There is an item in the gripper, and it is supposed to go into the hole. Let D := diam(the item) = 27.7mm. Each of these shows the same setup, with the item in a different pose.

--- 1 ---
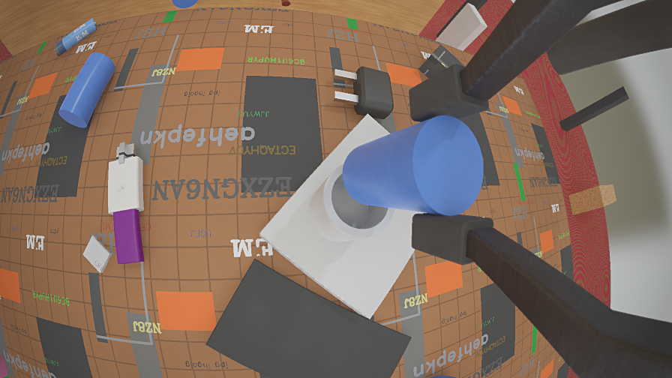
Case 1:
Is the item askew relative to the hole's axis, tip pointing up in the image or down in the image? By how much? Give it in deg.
15° up
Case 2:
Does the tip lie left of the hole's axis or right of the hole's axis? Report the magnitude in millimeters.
2.9 mm right
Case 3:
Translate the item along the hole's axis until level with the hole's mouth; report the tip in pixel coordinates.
[366, 178]
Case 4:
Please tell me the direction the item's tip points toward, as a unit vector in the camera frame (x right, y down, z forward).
[-0.31, 0.00, 0.95]

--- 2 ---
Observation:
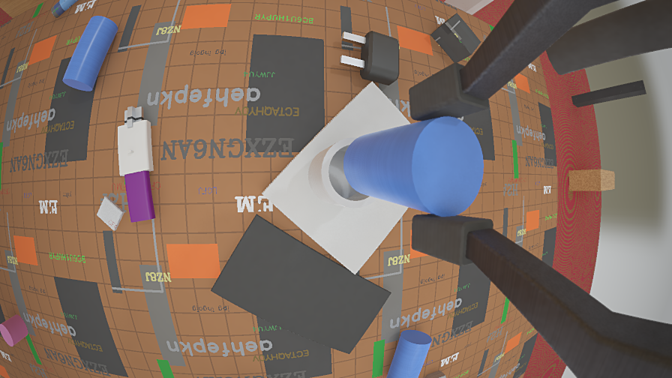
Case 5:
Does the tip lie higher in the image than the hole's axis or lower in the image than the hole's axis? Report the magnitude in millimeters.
2.2 mm higher
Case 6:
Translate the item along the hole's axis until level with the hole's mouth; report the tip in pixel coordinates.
[359, 167]
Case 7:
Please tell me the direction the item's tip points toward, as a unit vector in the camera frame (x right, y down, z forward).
[-0.30, -0.09, 0.95]
